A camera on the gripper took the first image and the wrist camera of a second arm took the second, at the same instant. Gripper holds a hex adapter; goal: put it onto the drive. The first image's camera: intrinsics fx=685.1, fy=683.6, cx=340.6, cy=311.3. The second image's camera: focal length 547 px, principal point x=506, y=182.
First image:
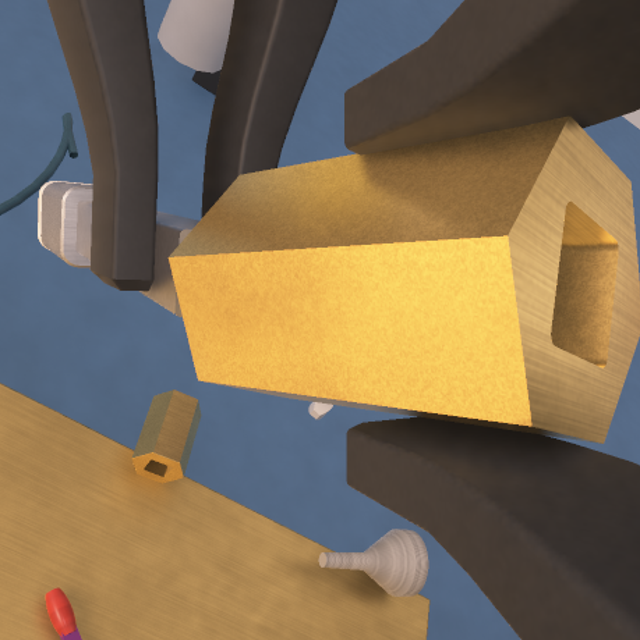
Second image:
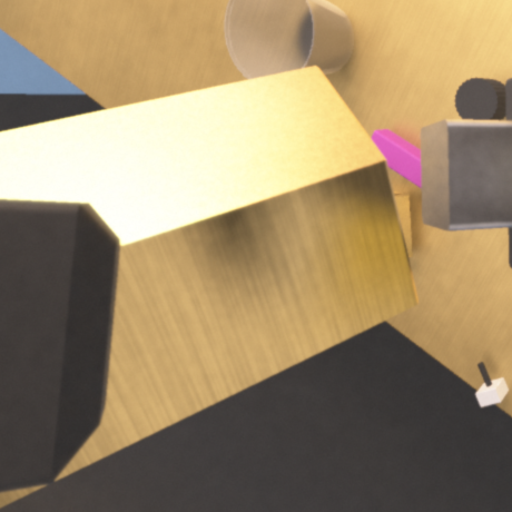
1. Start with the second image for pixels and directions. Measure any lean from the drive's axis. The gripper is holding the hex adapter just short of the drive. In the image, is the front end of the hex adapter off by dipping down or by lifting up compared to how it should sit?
up

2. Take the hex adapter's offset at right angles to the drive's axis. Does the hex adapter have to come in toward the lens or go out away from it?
in

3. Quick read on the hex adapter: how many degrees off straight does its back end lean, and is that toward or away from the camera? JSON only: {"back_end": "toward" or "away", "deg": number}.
{"back_end": "toward", "deg": 10}

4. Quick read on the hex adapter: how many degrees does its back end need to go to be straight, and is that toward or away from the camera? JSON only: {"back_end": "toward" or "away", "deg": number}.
{"back_end": "away", "deg": 10}

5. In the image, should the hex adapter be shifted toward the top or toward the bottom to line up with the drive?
Toward the top
